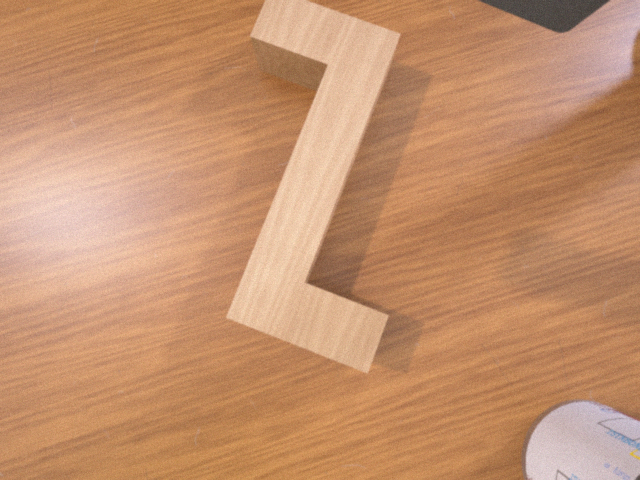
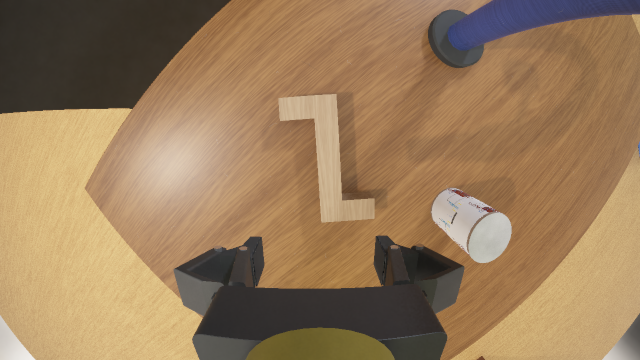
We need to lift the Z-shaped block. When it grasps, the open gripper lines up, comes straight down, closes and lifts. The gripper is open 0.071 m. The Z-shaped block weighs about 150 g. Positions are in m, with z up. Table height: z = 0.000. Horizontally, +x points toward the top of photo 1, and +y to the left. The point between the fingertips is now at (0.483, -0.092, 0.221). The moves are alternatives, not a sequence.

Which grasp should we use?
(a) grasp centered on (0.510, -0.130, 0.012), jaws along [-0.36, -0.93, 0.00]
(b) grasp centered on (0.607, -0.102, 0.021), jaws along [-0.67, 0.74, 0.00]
(a)
